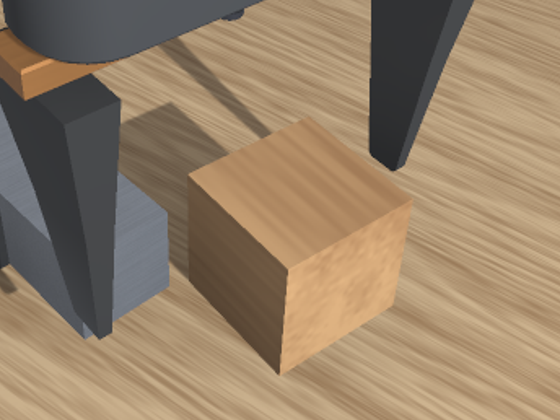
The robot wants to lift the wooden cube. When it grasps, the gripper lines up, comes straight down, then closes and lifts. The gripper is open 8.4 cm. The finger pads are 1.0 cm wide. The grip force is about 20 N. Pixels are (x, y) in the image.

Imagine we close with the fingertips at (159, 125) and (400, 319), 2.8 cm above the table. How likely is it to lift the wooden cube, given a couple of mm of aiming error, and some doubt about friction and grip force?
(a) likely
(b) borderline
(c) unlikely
a
